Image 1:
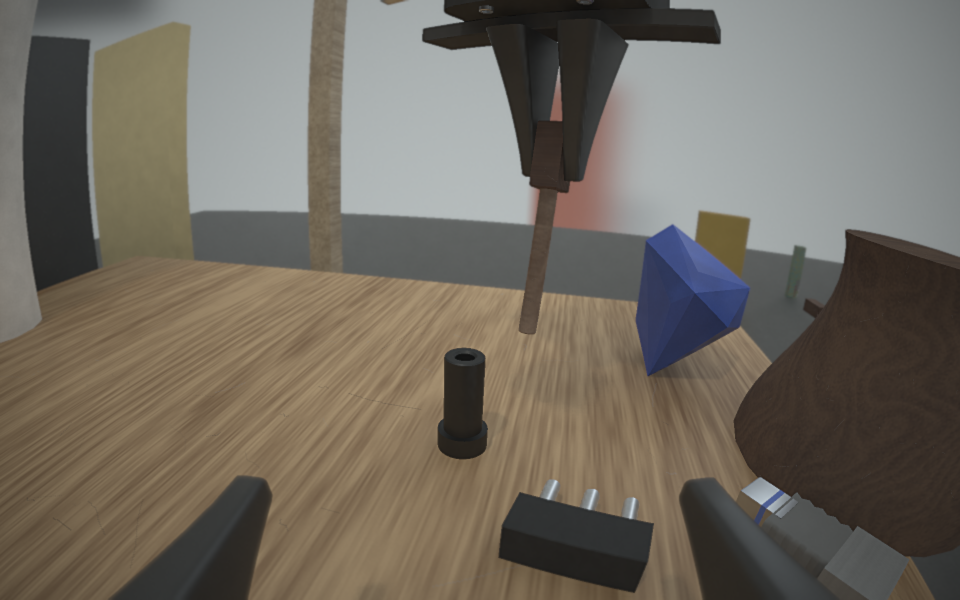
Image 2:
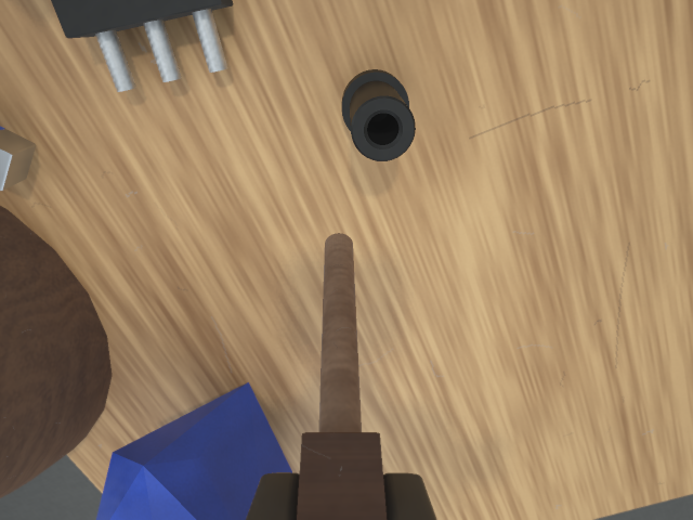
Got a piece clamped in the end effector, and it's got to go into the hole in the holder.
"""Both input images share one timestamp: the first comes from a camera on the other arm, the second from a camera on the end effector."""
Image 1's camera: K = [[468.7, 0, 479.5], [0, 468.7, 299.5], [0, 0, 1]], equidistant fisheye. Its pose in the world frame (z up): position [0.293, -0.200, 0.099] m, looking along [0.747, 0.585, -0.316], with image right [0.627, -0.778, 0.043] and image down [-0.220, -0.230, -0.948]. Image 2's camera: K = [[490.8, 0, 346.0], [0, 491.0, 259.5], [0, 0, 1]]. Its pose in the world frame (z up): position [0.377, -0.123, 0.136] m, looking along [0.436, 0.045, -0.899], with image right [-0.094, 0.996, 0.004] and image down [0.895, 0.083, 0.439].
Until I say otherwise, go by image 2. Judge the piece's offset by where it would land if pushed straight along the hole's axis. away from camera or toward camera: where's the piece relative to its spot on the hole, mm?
away from camera, 23.1 mm
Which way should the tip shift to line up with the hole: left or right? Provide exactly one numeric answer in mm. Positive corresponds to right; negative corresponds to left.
11.6
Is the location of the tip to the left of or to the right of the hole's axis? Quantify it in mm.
11.6 mm left
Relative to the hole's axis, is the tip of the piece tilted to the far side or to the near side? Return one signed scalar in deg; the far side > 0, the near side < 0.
-12
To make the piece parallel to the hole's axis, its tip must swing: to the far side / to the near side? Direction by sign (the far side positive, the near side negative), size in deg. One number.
12
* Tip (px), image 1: (526, 332)
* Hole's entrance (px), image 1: (465, 355)
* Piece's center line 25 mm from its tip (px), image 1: (538, 261)
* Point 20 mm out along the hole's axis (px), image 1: (467, 295)
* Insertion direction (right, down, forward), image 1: [-0.04, 0.95, 0.32]
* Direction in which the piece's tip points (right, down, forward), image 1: [-0.14, 0.98, 0.14]
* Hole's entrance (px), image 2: (383, 130)
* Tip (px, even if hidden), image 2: (338, 243)
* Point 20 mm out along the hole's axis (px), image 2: (391, 154)
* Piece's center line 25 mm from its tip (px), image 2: (339, 324)
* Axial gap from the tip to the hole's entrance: 2.6 mm
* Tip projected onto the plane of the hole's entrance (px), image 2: (338, 239)
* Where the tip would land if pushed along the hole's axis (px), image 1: (526, 339)
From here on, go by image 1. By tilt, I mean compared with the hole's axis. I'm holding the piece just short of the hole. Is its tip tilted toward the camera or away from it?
Toward the camera.
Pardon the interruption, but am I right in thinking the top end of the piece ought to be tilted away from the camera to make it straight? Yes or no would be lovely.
No
